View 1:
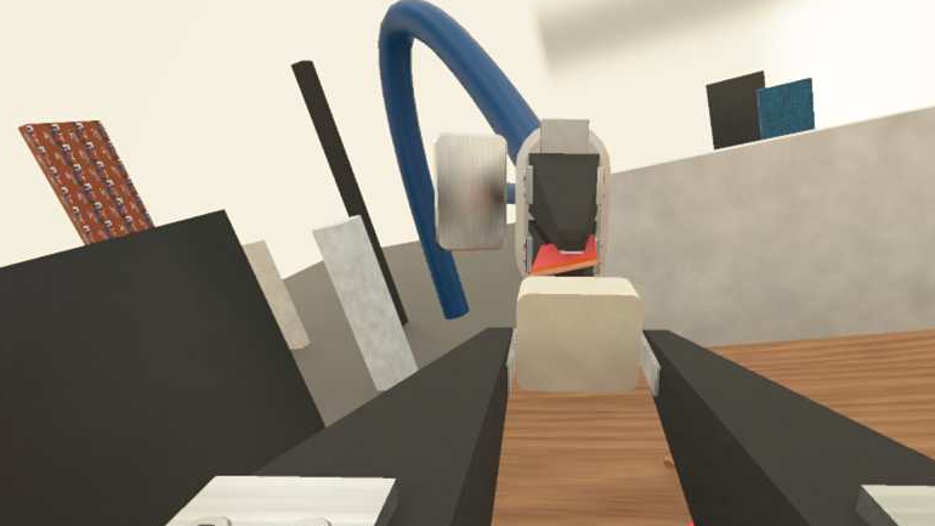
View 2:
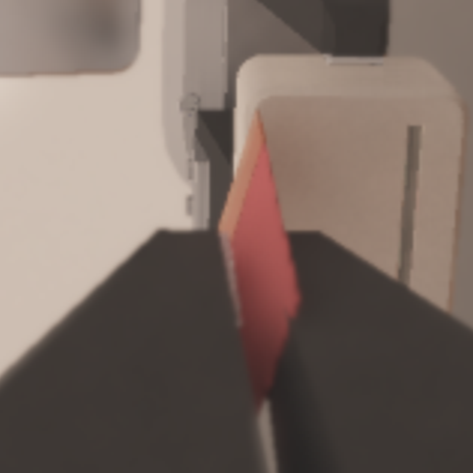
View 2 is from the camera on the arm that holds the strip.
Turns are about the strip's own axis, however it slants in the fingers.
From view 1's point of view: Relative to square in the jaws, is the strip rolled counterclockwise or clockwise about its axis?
Counterclockwise
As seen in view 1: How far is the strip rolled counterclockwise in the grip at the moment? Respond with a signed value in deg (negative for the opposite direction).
14
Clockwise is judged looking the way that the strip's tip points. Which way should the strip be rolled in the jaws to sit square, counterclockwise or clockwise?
Counterclockwise
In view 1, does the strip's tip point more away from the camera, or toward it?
Toward
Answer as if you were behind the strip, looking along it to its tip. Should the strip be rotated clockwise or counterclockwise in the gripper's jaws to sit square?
Counterclockwise
